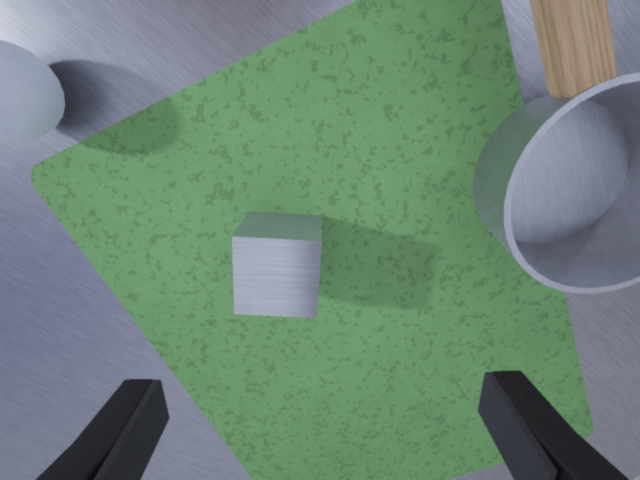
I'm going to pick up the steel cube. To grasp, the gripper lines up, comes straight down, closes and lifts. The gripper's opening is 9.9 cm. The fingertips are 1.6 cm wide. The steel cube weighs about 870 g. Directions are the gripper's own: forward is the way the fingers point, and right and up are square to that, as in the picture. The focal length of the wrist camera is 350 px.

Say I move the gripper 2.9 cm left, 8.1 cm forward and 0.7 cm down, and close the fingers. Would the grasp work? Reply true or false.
false
